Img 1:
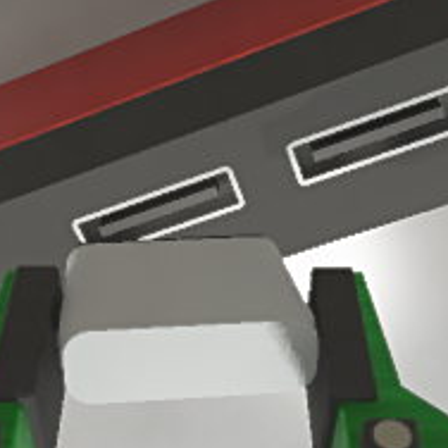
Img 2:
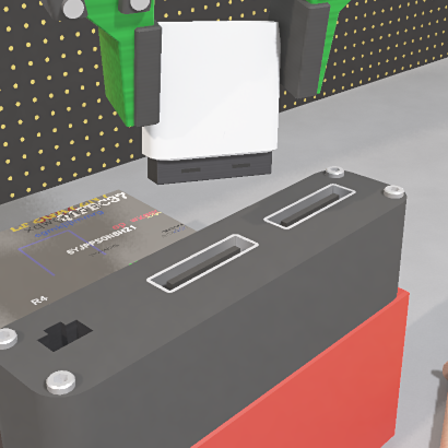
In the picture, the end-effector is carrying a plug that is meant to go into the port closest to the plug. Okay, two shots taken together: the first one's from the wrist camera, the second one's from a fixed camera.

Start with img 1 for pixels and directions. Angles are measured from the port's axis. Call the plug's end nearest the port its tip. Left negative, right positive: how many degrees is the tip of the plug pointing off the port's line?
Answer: -5°
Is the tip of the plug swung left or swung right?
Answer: It's swung left.
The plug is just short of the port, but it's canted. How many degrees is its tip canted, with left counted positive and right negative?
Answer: +5°
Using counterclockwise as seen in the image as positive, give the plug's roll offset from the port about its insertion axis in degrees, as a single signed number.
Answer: -21
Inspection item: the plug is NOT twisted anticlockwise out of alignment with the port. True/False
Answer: True
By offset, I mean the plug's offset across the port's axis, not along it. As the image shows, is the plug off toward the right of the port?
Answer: Yes
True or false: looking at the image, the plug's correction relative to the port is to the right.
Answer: False
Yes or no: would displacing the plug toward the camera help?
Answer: No
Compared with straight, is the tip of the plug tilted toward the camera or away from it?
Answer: The tip is tilted 9° away from the camera.
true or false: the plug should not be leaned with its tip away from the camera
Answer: true
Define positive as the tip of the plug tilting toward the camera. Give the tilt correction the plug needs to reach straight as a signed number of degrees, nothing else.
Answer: 9
